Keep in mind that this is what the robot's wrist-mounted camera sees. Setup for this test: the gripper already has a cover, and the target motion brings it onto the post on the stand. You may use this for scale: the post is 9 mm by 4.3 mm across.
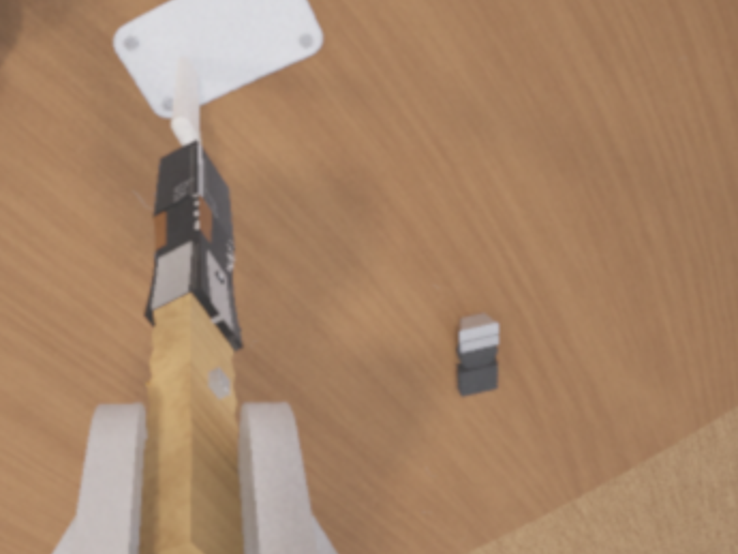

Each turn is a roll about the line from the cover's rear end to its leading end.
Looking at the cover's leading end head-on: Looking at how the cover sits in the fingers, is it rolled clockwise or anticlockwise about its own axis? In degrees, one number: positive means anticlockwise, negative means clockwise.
-30.6
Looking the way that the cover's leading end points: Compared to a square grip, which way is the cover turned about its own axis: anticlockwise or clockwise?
Anticlockwise
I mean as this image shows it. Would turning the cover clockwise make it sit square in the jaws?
Yes
